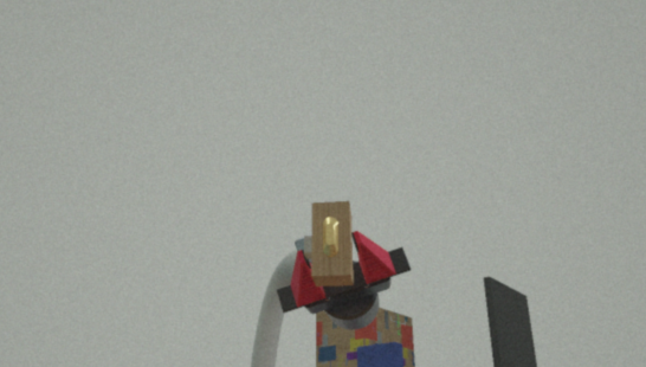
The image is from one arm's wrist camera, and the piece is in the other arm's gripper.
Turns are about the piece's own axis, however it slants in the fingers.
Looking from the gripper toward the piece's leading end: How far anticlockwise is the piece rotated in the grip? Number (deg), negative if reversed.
17
